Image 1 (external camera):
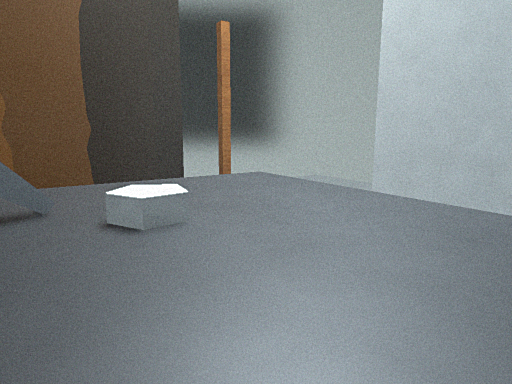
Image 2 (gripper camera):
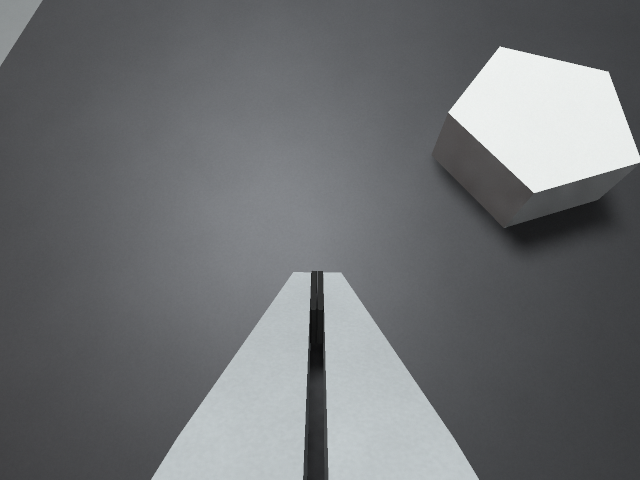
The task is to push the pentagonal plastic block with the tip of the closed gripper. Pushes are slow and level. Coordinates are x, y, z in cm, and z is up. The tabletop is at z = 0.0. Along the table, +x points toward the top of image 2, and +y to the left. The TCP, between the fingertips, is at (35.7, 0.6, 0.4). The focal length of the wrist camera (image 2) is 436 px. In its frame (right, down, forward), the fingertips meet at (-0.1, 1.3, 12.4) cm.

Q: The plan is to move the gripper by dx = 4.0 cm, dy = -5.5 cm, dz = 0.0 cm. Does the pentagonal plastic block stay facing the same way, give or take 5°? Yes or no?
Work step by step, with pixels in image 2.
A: The push goes from (317, 286) to (488, 171).
In image 2, it goes mostly right.
The center of mass is at (529, 136). Projected to the push's height, it's at (521, 148).
The push's line passes through the center of mass.
Pushing right, through the center of mass, slides it with almost no turn.
Answer: Yes
